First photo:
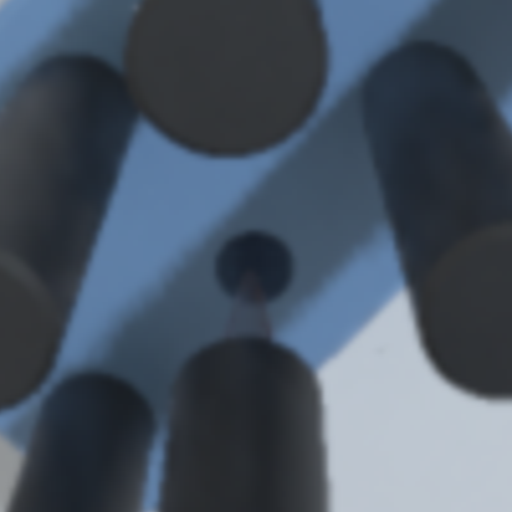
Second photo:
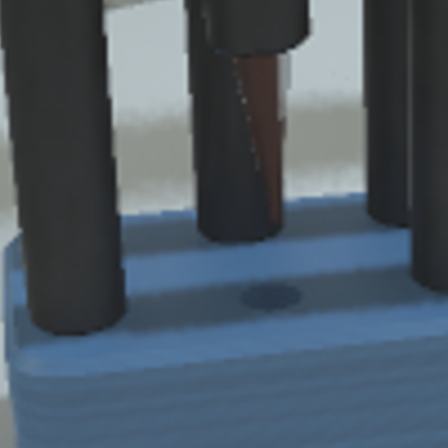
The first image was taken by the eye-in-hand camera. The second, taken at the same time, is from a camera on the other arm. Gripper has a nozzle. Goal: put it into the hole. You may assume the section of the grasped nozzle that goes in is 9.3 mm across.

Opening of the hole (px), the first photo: [254, 268]
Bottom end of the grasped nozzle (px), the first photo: [250, 280]
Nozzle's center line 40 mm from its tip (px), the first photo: [245, 441]
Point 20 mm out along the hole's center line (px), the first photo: [253, 323]
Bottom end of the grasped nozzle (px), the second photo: [276, 221]
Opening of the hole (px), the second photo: [271, 297]
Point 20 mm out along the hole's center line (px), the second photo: [266, 182]
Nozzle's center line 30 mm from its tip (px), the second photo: [260, 46]
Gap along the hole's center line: 12.4 mm
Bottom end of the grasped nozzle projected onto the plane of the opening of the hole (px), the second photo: [279, 290]
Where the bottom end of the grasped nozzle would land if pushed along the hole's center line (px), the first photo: [251, 248]
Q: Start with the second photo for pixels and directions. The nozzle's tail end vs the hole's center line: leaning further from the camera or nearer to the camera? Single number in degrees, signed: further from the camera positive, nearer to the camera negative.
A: -4
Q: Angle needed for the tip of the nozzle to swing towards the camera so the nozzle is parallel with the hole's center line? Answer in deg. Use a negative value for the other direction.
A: 4
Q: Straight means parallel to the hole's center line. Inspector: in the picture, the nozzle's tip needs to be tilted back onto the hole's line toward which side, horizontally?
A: Left
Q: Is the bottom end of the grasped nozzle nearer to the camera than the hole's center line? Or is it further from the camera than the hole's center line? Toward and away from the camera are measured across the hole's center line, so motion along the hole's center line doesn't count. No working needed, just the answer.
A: Further
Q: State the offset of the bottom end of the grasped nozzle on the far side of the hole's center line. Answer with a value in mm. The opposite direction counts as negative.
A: 2.5
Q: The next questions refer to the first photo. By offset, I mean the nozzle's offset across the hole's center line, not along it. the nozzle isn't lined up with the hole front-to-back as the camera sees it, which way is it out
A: forward, toward the camera
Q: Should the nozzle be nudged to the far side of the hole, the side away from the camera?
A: Yes
